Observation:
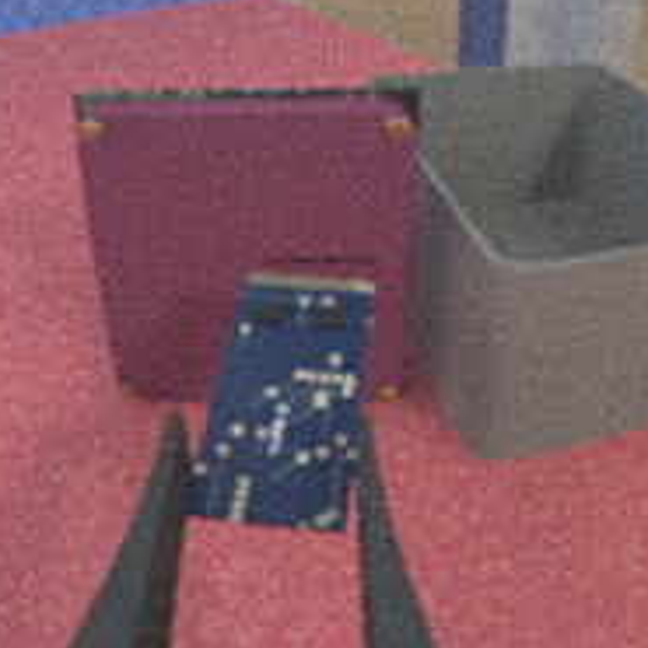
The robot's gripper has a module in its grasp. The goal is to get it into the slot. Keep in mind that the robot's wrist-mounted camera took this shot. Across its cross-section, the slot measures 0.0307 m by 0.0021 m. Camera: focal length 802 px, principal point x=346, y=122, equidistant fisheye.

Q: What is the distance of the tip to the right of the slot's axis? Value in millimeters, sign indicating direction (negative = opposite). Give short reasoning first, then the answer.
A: Tip at x=309, y=278, slot at x=321, y=261
Gap along the axis ≈ 31.7 mm
Pushed straight in, it lands at x=310, y=213
Its miss has a component of 11.1 px to the left
Scale that way ≈ 3.65 px/mm
Offset = 11.1 / 3.65 = 3.0 mm
Answer: -3.0

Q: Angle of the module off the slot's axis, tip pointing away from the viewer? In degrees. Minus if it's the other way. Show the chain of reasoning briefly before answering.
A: If it were straight, the module would be seen about 34° from end-on
It's seen about 44° from end-on
Its back end leans 44 - 34 = 10° away from the viewer, so its tip points toward the viewer
Answer: -10

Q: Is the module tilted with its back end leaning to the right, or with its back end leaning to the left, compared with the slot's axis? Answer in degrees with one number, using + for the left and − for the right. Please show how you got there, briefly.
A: Tip at x=309, y=278
50 mm back along its center line: x=276, y=454
If it were straight, that would be at x=307, y=426
The difference has a component of 32.3 px to the left
At about 5.34 px/mm, that's 32.3 / 5.34 = 6.0 mm
Its back end leans asin(6.0 / 50) = 7° that way, so its tip points to the right
Answer: 7

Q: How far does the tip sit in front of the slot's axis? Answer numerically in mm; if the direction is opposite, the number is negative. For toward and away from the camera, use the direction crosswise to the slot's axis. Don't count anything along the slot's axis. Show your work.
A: Tip at x=309, y=278, slot at x=321, y=261
Gap along the axis ≈ 31.7 mm
Pushed straight in, it lands at x=310, y=213
Its miss has a component of 48.0 px toward the viewer
Scale that way ≈ 3.13 px/mm
Offset = 48.0 / 3.13 = 15.3 mm
Answer: 15.3
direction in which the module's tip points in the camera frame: [0.09, -0.53, 0.84]
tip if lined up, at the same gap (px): x=321, y=330
